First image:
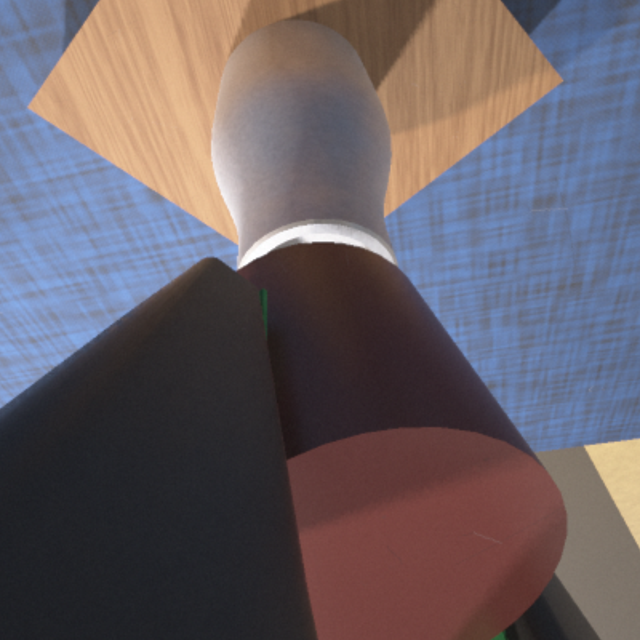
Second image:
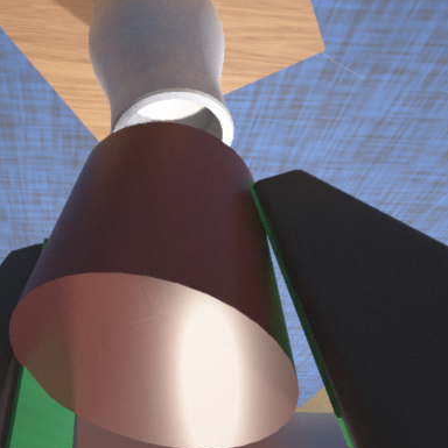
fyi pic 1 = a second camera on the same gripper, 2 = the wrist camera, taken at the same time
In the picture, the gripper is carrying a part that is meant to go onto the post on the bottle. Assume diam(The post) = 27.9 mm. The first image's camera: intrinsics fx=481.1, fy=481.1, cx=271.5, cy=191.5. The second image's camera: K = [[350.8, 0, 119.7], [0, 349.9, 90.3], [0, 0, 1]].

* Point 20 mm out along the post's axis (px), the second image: (185, 216)
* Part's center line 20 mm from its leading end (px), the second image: (153, 290)
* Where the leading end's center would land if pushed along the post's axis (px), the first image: (304, 274)
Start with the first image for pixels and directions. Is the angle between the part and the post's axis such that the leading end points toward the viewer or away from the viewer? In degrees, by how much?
13° away
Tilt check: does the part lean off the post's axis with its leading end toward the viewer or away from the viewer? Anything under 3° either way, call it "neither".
Away
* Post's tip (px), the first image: (317, 284)
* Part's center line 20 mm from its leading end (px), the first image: (347, 468)
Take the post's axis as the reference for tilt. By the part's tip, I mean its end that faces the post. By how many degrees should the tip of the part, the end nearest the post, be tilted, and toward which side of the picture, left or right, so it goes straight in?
7° to the right
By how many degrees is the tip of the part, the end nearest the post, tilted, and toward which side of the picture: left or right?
7° to the left
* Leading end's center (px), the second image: (165, 196)
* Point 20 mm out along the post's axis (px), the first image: (331, 391)
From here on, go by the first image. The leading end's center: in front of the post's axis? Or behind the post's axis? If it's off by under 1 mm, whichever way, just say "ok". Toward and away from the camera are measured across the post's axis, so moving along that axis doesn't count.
In front
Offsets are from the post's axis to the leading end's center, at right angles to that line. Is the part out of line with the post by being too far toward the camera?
Yes
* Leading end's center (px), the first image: (311, 345)
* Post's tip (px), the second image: (172, 140)
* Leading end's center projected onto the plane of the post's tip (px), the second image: (158, 145)
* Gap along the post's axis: 14.2 mm
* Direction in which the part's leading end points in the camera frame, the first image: [-0.11, -0.36, 0.93]
